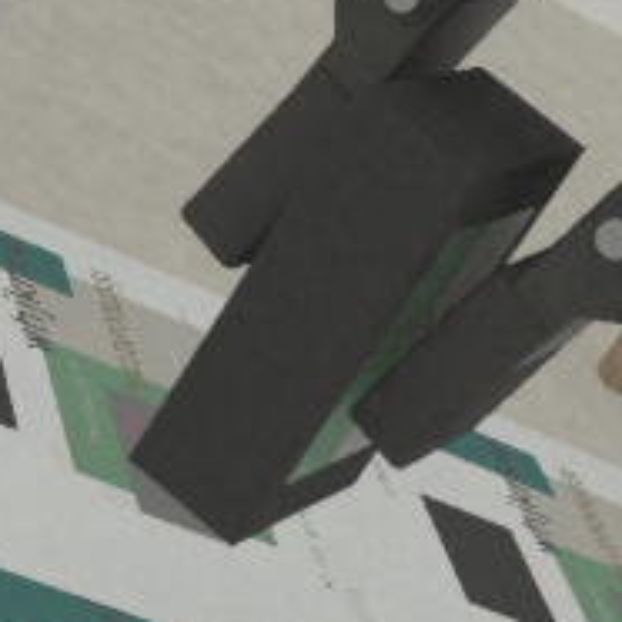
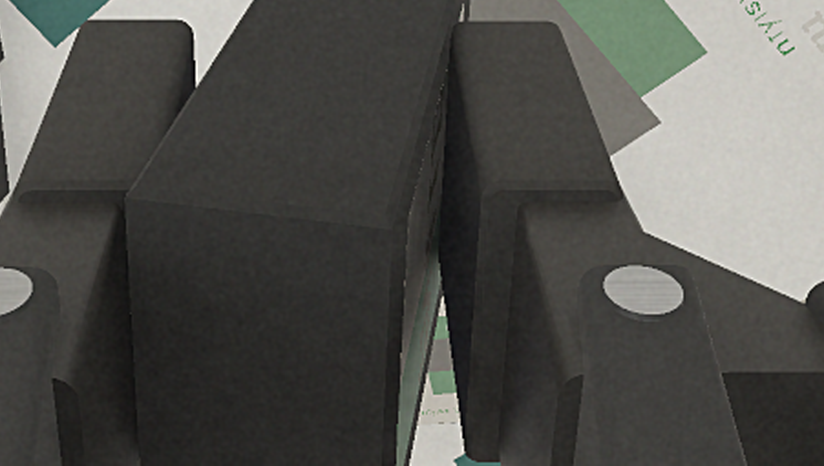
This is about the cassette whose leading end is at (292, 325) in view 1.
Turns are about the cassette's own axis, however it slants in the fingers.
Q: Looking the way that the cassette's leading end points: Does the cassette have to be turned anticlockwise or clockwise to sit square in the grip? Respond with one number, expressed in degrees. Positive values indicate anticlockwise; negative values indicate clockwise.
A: 11
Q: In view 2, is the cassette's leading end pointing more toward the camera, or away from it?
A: away
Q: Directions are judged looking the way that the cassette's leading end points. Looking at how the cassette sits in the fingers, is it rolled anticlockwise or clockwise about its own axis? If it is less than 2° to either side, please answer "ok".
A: clockwise
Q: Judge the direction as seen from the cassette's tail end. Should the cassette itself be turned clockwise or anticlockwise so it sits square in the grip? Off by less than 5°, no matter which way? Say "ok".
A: anticlockwise
